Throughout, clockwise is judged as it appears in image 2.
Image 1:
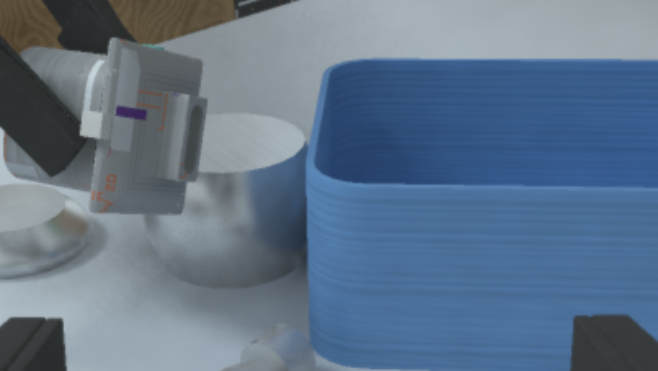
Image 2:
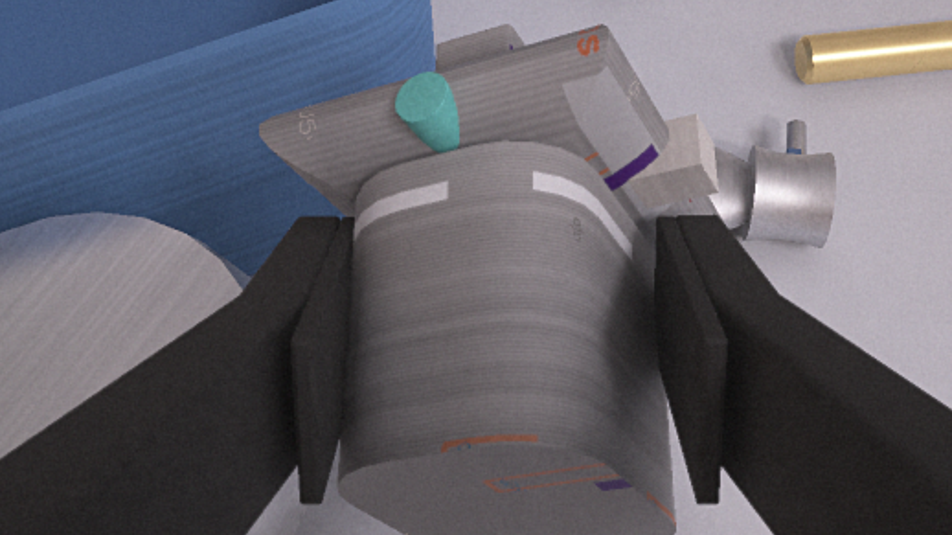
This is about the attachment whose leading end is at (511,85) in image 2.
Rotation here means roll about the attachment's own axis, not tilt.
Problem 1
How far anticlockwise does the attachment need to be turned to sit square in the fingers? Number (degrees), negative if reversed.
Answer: -23.8
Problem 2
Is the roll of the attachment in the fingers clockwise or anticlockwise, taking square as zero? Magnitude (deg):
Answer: 23.8° anticlockwise
